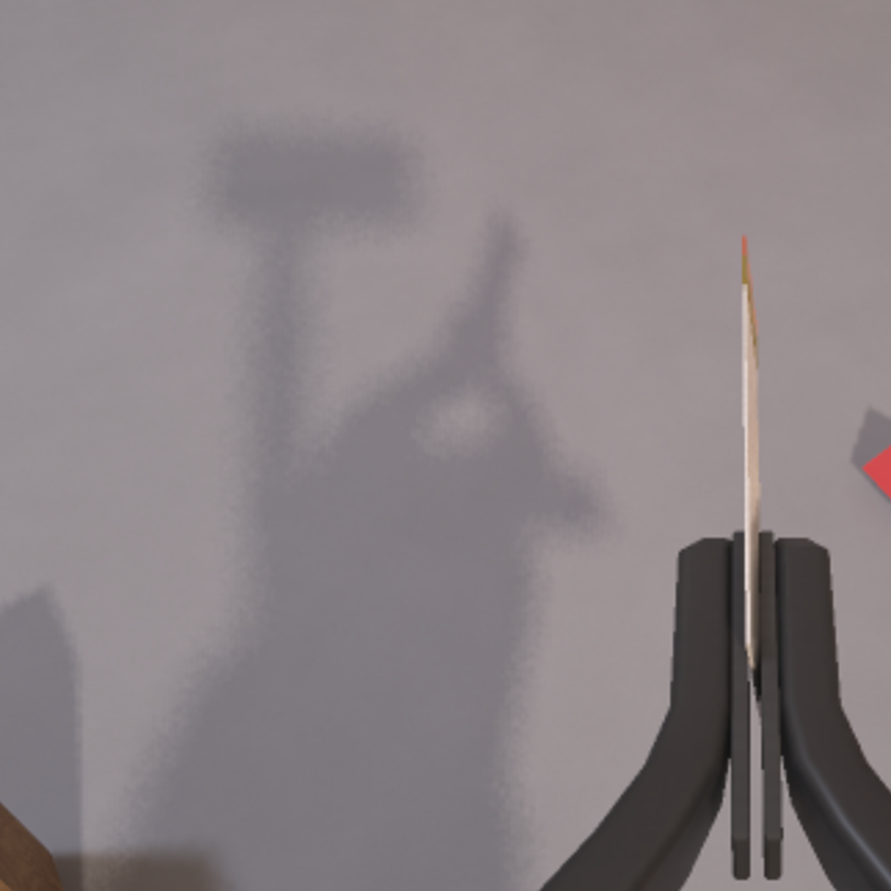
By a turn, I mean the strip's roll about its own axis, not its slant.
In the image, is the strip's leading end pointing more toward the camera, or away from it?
Away

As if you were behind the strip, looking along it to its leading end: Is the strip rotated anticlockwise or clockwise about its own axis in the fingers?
Anticlockwise
